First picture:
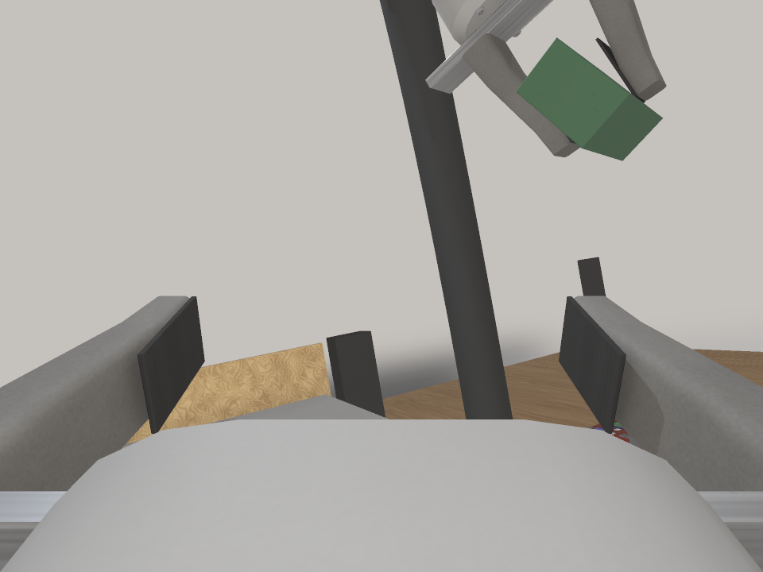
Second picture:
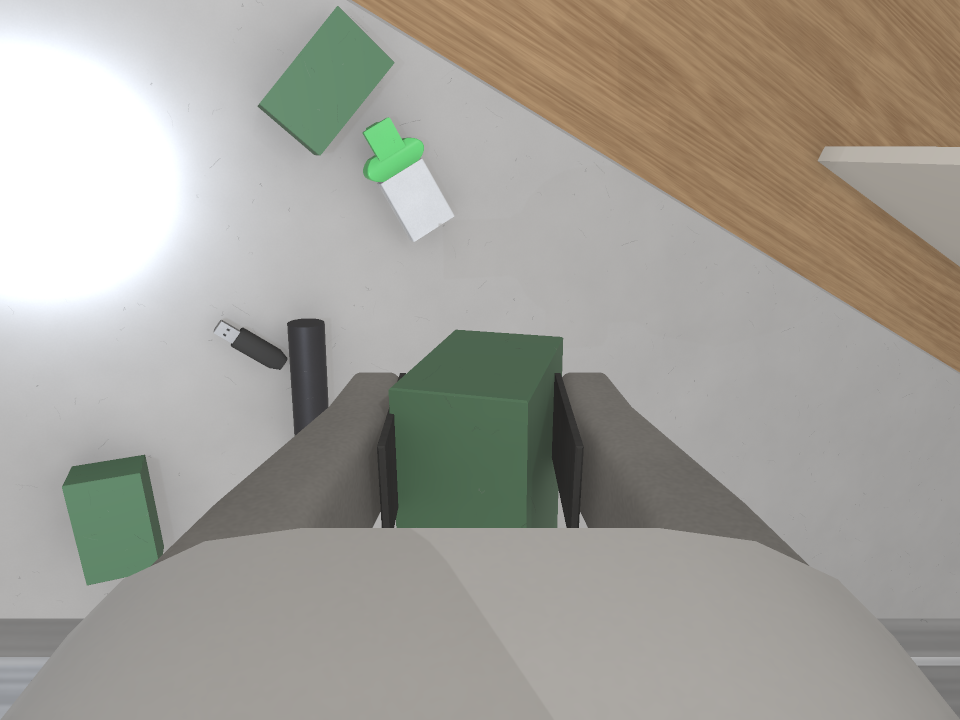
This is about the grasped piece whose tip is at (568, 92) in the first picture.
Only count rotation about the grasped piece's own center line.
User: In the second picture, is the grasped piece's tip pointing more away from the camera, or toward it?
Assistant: Away
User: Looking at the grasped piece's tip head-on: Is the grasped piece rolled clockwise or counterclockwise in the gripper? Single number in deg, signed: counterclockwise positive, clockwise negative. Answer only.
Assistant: 16
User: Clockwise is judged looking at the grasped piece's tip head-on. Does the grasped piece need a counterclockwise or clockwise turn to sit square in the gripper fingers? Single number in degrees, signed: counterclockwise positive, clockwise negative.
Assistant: -16
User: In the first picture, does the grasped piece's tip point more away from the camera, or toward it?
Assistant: Toward
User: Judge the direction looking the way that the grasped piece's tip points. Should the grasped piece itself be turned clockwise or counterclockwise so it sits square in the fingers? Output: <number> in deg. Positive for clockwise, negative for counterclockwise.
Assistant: -16
